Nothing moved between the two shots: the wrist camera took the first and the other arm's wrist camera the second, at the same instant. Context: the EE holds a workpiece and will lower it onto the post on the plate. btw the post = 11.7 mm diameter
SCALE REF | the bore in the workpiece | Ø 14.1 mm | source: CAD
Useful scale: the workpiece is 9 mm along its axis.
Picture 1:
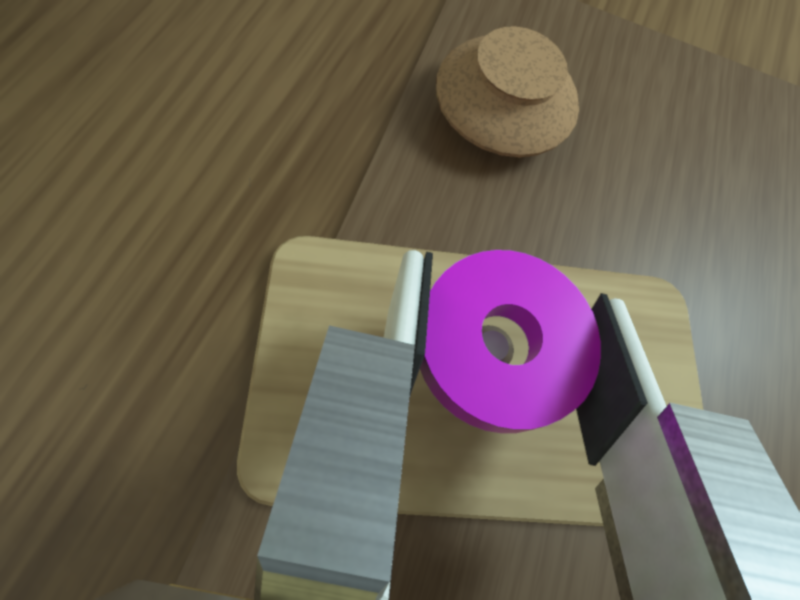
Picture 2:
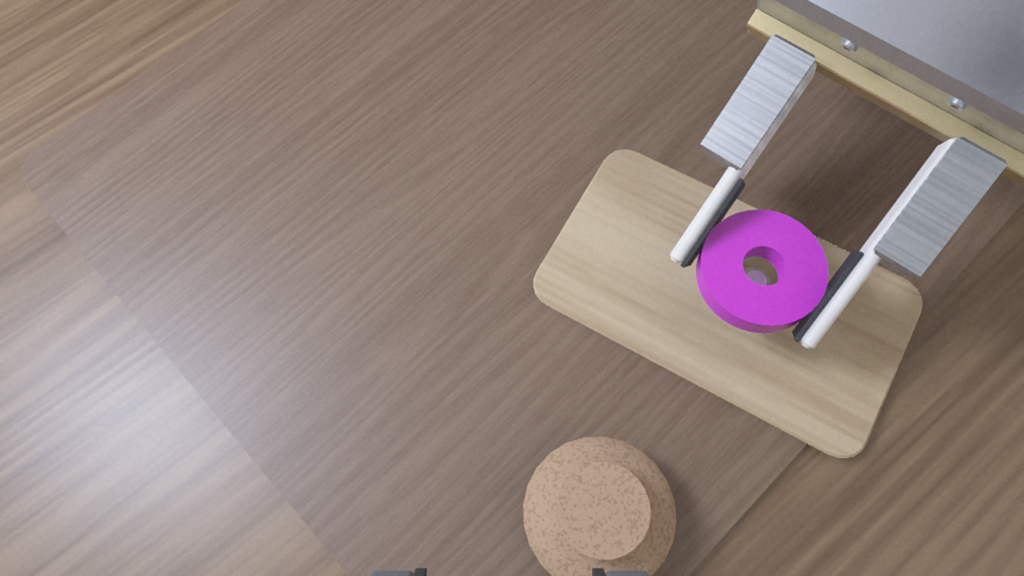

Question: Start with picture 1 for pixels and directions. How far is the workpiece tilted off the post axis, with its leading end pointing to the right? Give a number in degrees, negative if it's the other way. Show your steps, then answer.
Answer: Leading end at (499, 344)
10 mm back along its center line: (514, 332)
If it were straight, that would be at (514, 332)
The difference has a component of 0.1 px to the right
At about 4.39 px/mm, that's 0.1 / 4.39 = 0.0 mm
Its back end leans asin(0.0 / 10) = 0° that way
Answer: 0
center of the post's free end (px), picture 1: (493, 345)
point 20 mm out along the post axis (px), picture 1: (523, 319)
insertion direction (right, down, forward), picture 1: [-0.14, 0.35, 0.93]
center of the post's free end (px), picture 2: (755, 280)
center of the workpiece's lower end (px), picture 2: (756, 275)
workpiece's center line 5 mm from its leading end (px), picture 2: (761, 270)
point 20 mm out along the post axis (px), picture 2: (773, 257)
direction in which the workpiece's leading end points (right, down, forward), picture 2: [0.03, 0.35, 0.94]
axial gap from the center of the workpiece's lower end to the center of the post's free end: 2.9 mm
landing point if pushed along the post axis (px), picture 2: (754, 278)
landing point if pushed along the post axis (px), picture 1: (496, 347)
